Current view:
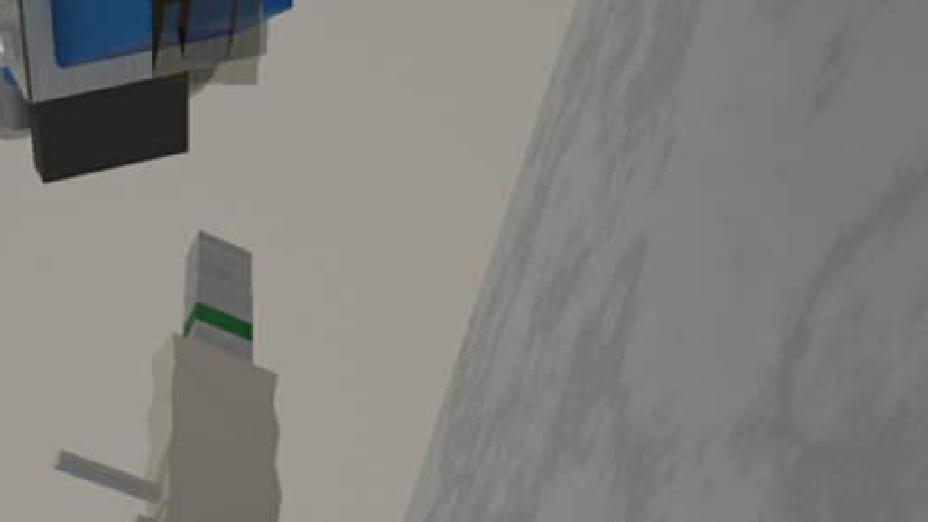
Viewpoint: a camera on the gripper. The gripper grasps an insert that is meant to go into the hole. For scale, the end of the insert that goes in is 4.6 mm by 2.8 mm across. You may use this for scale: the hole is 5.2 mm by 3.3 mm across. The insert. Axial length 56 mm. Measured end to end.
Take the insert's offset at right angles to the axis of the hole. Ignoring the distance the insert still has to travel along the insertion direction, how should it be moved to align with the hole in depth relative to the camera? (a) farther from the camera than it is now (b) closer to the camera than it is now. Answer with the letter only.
b

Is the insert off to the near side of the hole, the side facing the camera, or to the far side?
far

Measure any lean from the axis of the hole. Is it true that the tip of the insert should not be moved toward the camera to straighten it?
Yes

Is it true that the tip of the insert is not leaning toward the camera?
No

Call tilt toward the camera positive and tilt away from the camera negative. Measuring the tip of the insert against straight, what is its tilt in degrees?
+4°

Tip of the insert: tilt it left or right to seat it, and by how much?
Right by 3°

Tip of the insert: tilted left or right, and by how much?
Left by 3°

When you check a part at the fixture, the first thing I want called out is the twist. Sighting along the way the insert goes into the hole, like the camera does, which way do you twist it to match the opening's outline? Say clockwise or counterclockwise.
counterclockwise

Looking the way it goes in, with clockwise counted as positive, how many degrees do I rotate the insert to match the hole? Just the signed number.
-29

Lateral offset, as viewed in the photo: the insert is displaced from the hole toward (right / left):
Right
